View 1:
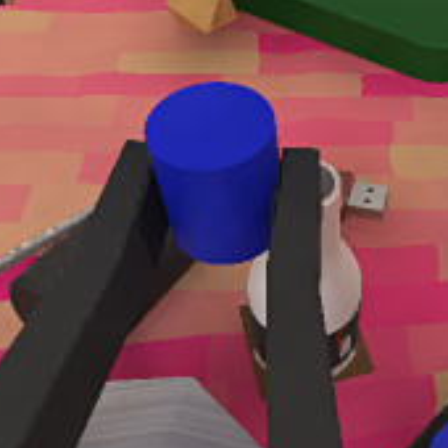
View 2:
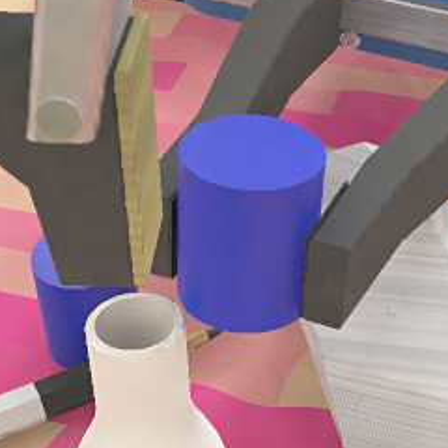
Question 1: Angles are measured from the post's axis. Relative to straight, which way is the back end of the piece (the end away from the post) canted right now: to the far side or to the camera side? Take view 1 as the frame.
Camera side

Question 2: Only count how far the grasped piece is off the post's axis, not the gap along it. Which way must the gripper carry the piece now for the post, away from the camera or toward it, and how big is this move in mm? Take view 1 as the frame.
Away from the camera, 10.5 mm.

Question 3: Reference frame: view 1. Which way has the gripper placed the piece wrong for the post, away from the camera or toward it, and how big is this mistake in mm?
Toward the camera, 10.5 mm.

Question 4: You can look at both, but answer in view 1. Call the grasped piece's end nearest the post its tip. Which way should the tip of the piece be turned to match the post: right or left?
Left

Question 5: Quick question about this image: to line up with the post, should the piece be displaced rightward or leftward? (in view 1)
It should be displaced rightward.
